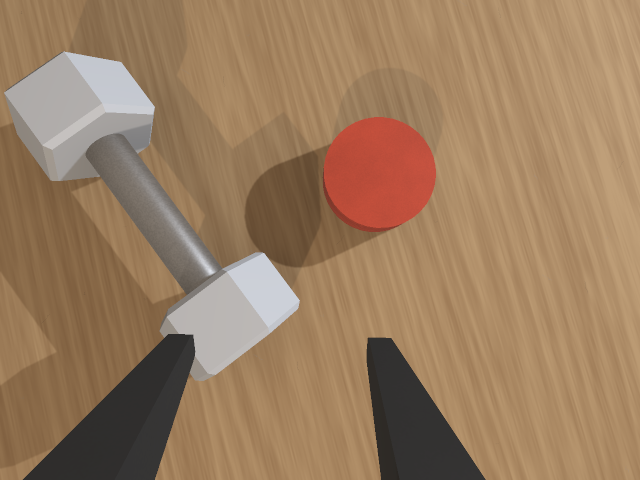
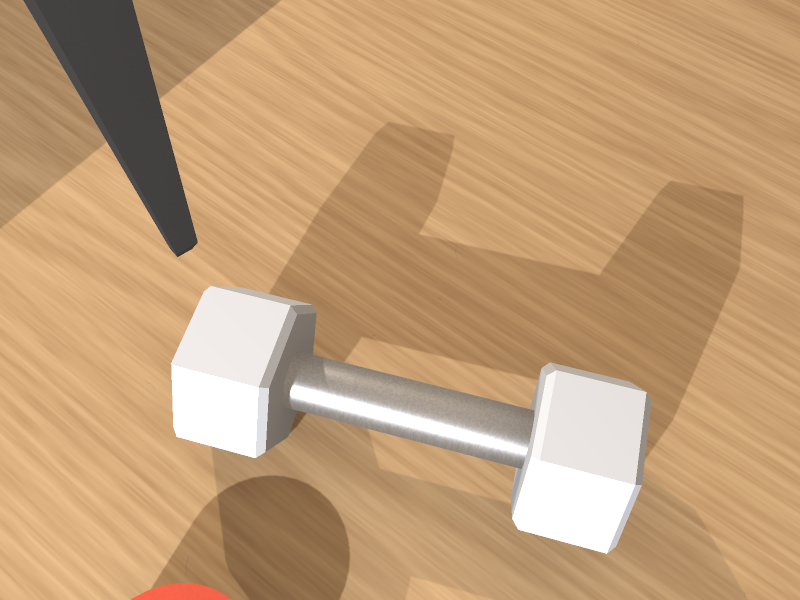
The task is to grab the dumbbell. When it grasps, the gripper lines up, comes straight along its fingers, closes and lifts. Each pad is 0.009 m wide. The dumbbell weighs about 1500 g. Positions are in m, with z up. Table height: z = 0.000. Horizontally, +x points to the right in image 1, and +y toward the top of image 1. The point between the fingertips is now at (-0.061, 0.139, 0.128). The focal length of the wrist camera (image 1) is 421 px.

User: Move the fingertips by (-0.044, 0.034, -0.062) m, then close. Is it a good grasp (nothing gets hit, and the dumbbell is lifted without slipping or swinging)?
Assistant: No

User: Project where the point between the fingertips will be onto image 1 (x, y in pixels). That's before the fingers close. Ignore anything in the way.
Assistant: (199, 251)

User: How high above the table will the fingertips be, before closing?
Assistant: 0.066 m
